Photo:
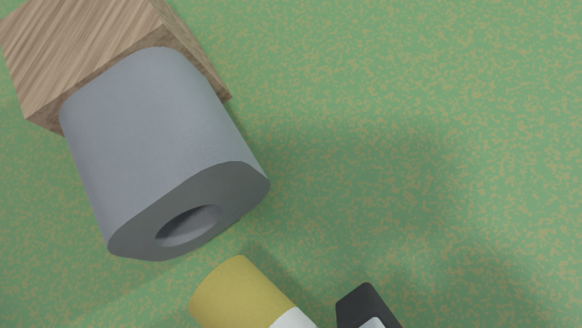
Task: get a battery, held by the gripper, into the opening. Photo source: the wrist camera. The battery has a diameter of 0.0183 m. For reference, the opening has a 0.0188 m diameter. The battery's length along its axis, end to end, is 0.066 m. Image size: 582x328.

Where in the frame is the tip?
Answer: x=217, y=283

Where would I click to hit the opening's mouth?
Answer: x=189, y=226

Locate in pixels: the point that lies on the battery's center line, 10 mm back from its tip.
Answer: x=244, y=311

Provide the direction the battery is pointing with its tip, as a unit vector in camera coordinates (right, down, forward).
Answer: [-0.74, -0.54, 0.40]

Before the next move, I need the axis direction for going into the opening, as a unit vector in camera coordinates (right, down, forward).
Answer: [-0.53, -0.73, 0.43]

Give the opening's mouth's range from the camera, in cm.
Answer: 12.3 cm

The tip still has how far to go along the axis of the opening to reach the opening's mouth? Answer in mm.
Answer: 17.3 mm

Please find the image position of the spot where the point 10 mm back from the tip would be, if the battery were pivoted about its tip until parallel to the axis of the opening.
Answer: x=235, y=319

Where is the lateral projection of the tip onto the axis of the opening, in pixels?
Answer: x=217, y=283

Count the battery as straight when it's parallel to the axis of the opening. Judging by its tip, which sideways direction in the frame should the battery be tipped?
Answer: Right

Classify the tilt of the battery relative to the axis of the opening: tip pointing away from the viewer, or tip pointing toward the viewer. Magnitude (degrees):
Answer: Away, 6°
